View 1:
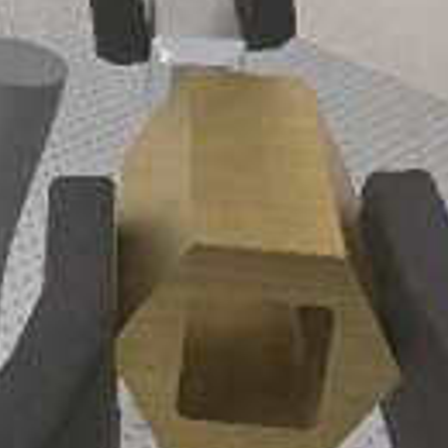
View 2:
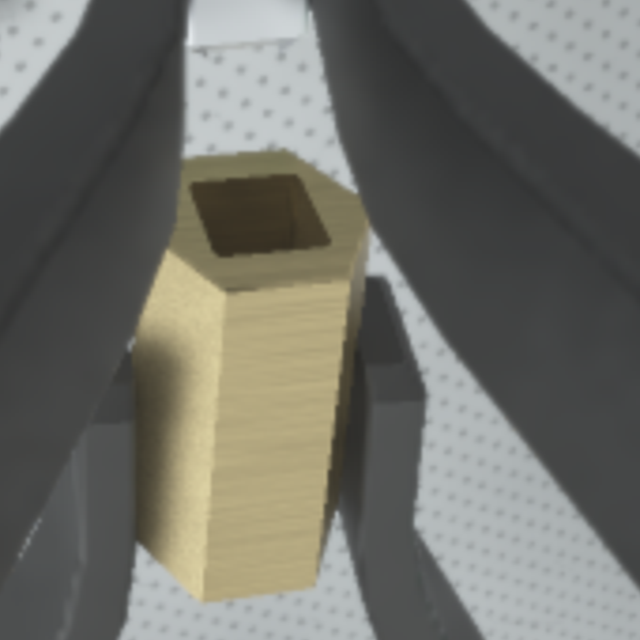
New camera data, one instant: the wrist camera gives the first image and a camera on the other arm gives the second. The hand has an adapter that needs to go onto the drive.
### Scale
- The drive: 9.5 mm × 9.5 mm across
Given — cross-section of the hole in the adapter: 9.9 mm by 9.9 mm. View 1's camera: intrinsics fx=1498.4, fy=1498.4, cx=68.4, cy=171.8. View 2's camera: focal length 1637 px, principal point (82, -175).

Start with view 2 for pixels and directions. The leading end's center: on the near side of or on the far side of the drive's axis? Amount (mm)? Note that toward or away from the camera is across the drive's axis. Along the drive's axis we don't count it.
near side, 0.1 mm
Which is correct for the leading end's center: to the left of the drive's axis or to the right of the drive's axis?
right
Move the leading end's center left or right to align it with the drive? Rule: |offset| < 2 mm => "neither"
left
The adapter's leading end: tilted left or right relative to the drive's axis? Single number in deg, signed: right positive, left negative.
+1.7
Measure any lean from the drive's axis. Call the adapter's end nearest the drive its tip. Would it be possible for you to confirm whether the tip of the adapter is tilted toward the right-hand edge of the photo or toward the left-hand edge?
It is tilted toward the right-hand edge.
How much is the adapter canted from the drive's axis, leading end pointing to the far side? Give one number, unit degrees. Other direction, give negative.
+2.9
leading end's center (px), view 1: (236, 164)
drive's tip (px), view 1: (197, 90)
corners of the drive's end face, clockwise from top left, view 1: (161, 52), (239, 55), (232, 127), (155, 123)
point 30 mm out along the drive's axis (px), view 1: (215, 235)
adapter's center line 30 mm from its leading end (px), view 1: (251, 335)
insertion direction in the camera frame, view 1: [0.03, -0.45, 0.89]
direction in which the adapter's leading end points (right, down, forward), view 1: [0.07, -0.41, 0.91]
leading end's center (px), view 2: (258, 213)
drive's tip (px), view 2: (233, 28)
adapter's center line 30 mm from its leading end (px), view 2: (235, 484)
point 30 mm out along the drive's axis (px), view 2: (222, 319)
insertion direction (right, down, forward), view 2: [-0.01, -0.89, -0.46]
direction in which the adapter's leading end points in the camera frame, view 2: [0.03, -0.91, -0.42]
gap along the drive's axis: 18.1 mm
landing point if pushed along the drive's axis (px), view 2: (267, 30)
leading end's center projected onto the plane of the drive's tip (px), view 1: (222, 84)
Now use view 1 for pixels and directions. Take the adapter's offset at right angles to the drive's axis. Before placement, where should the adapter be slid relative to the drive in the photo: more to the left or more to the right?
It should be slid more to the left.
